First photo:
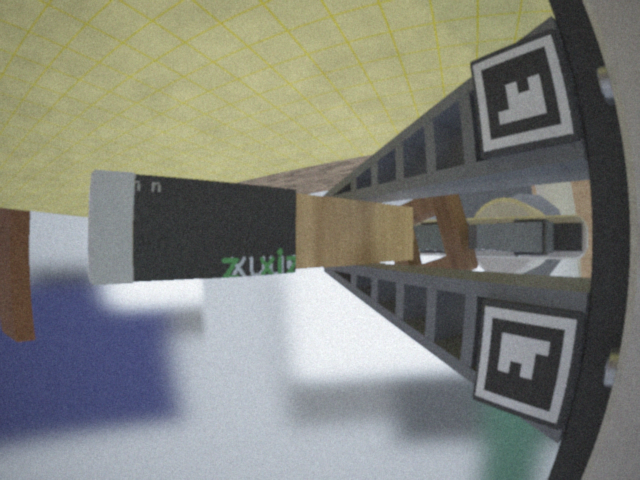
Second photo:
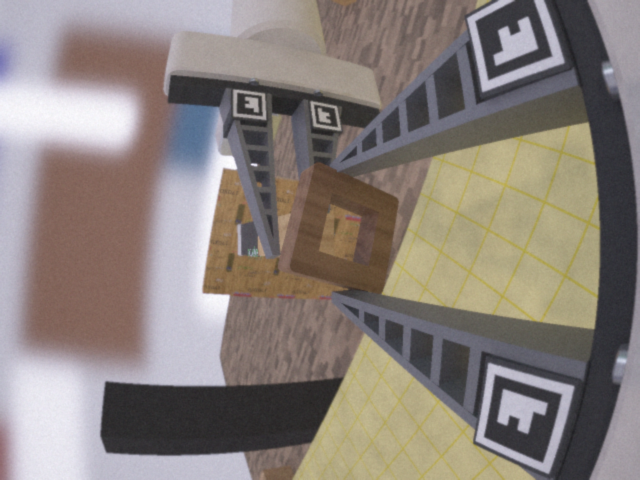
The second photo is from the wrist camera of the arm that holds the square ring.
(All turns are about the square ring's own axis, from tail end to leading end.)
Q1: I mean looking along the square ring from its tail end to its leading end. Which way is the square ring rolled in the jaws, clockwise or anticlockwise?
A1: Clockwise
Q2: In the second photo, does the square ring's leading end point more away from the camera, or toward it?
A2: Away
